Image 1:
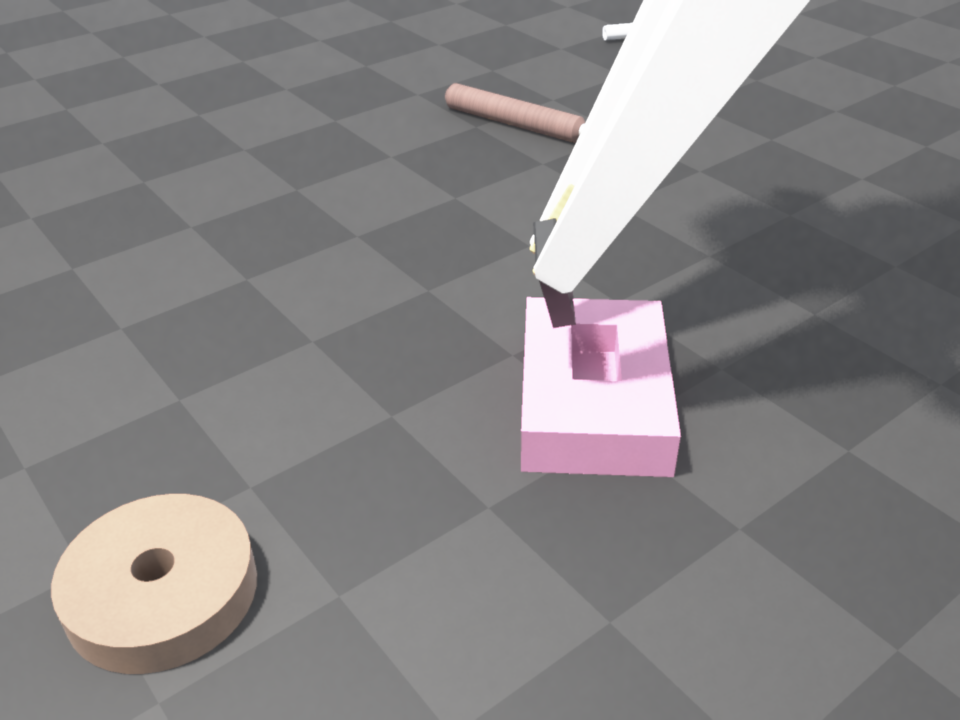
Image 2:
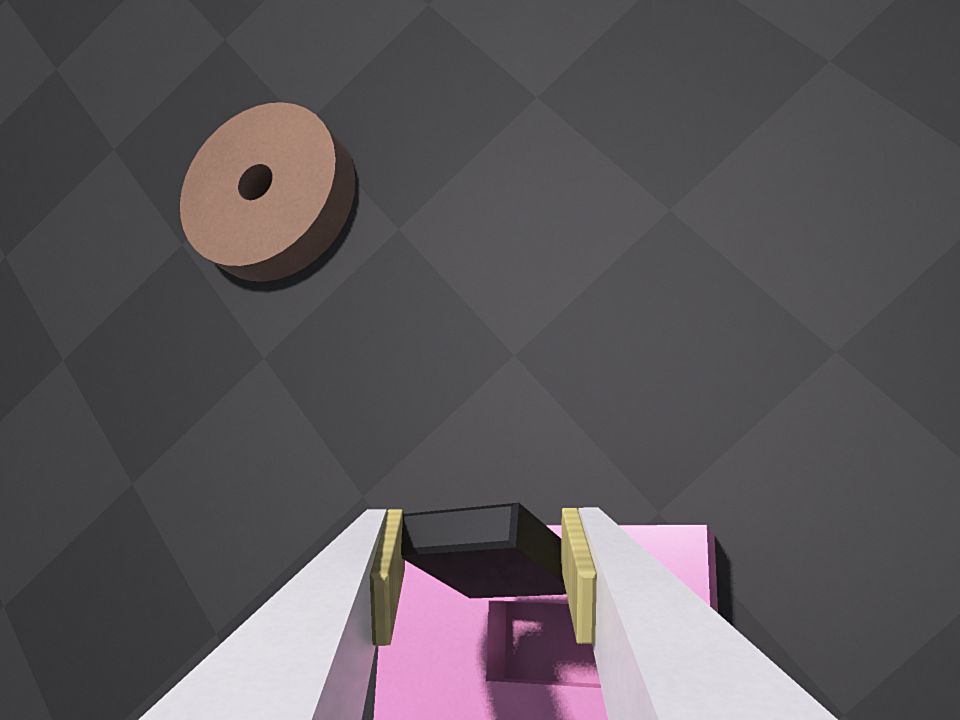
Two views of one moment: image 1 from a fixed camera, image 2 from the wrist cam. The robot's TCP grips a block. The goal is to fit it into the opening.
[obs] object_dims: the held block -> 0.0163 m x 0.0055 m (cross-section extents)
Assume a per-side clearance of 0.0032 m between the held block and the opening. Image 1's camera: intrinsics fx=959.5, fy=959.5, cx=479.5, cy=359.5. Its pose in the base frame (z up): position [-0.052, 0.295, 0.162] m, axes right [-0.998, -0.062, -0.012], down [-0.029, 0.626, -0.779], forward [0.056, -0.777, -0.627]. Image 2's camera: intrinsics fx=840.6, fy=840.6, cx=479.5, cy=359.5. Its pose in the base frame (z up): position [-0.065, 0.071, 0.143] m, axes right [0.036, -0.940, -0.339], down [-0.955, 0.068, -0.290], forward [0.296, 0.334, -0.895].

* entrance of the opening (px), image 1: (595,351)
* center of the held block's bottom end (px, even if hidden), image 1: (562,304)
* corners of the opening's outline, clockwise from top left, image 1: (571,323), (617,324), (621,381), (572,379)
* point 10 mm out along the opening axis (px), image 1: (598,319)
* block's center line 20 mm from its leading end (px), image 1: (546,242)
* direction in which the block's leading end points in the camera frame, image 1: [0.25, 0.66, 0.71]
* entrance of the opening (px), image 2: (558,643)
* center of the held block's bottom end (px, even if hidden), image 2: (525,578)
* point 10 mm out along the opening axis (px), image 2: (540,644)
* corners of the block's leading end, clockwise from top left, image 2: (479,566), (576,560), (575,590), (476,595)
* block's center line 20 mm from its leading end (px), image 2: (456,529)
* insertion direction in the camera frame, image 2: [0.34, 0.29, 0.89]
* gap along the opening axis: 14.7 mm
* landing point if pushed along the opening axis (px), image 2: (553,583)
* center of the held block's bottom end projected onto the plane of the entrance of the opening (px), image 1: (560,352)
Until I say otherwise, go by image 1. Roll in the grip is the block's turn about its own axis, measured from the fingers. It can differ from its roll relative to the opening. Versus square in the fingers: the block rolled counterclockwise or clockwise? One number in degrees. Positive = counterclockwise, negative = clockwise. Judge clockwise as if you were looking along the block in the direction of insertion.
-7
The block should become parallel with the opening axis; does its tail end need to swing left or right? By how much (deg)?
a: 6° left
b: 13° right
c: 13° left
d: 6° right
b
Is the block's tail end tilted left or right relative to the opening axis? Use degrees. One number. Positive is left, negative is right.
+13
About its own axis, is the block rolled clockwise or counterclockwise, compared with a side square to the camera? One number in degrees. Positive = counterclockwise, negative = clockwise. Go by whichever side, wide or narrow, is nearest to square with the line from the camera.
-7
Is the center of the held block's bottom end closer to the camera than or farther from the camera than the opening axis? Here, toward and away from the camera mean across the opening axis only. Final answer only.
closer
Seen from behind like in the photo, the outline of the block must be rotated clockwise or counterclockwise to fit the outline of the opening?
clockwise
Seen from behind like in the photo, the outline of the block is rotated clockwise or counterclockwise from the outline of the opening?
counterclockwise
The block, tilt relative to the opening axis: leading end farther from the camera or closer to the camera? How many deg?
farther, 10°
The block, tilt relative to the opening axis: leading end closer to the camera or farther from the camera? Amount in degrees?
farther, 10°
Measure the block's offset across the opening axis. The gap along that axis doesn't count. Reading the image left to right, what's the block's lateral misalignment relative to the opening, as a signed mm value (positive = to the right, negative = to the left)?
-8.7 mm
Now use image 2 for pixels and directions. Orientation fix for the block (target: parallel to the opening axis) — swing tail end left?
no
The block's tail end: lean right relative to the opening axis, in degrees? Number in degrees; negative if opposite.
-8
